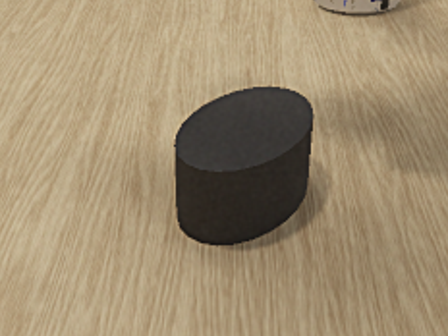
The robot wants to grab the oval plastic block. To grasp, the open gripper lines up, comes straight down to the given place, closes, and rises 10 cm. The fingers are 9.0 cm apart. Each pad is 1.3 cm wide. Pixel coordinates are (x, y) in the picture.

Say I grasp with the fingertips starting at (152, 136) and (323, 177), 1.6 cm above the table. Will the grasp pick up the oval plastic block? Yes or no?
Yes
